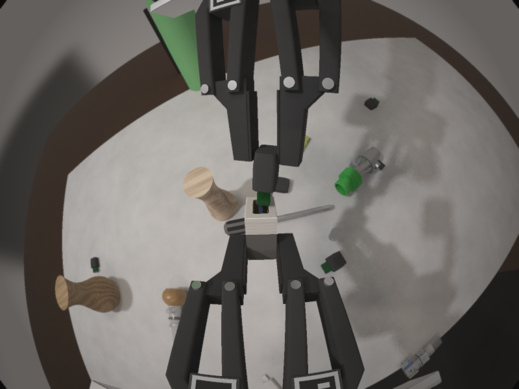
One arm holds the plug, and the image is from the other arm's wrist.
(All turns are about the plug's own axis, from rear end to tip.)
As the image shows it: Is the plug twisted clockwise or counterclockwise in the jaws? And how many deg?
Counterclockwise, 11.2°
